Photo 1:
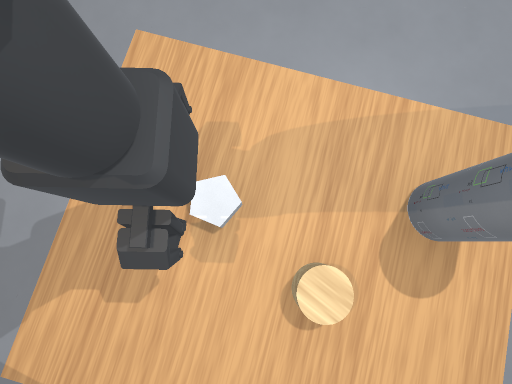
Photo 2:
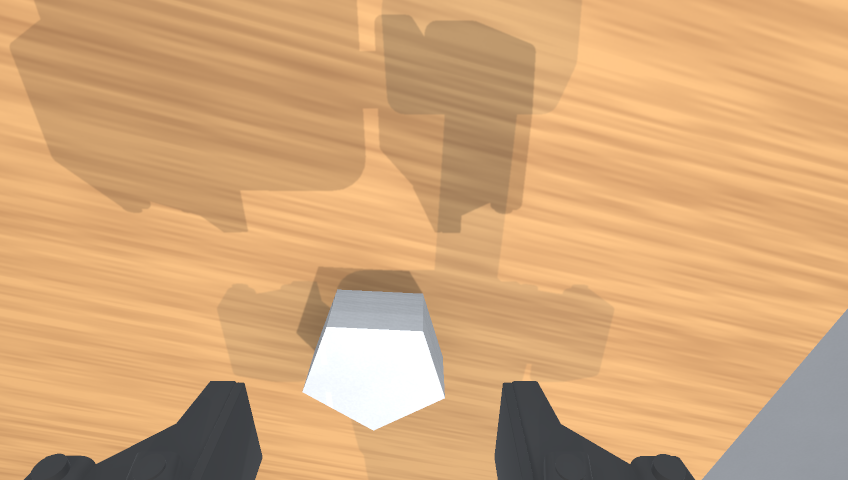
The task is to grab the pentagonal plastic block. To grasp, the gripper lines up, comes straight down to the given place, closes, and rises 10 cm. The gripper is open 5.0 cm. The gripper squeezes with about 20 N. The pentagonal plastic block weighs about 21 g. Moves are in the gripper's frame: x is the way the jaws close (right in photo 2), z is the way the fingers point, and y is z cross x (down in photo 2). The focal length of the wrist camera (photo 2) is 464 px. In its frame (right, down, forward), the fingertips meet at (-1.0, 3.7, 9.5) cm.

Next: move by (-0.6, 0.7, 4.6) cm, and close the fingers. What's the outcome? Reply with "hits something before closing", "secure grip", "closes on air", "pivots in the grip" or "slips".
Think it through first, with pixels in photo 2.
Open fingertips: (286, 310) and (452, 310)
Their height above the table: 0.8 cm
Way in: clear.
The fingers overlap it by 1.0 cm from their tips.
Width at the pads: 3.4 cm
Once gripped, the pads press on it about 20° from head-on.
Weight: about 21 g
Center of mass: (376, 356), 1.4 cm horizontally from the middle of where it's gripped
The pads can hold that.
Answer: secure grip

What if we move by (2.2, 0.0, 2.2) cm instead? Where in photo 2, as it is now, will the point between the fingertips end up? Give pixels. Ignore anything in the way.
(473, 348)
